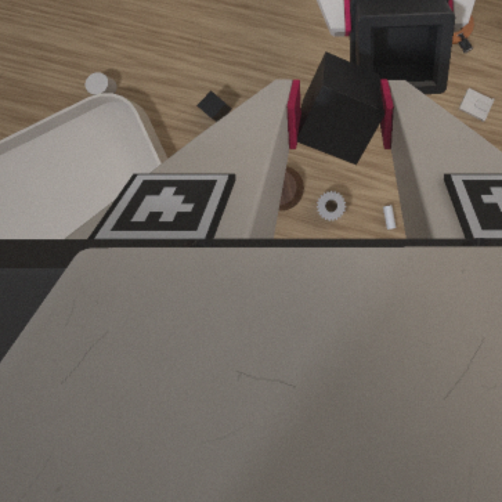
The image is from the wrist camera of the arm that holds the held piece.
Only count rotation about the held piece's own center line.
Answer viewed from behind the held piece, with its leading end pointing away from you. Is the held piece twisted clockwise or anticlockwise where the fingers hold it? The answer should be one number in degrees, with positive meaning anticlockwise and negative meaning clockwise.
-25
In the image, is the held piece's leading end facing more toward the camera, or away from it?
away
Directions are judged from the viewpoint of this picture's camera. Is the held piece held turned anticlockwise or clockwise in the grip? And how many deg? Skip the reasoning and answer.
25° clockwise
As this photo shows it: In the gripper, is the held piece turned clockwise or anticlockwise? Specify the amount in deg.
25° clockwise
